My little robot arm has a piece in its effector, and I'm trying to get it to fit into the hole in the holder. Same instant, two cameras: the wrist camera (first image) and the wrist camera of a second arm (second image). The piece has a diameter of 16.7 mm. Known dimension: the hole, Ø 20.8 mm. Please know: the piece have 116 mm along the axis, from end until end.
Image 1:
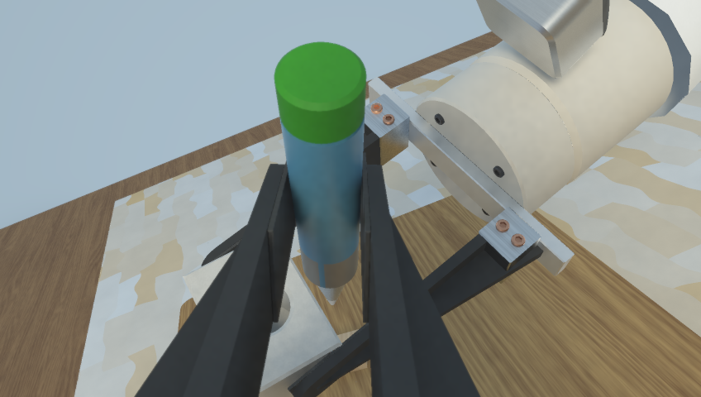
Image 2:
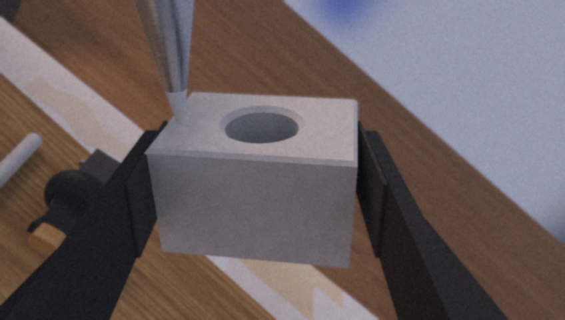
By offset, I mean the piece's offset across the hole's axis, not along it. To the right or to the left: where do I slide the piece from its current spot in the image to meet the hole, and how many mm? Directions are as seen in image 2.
To the right, 20.5 mm
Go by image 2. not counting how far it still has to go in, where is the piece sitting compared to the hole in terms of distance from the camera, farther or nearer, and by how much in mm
nearer, 16.4 mm
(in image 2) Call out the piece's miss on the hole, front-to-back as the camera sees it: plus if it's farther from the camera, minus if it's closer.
-16.4 mm
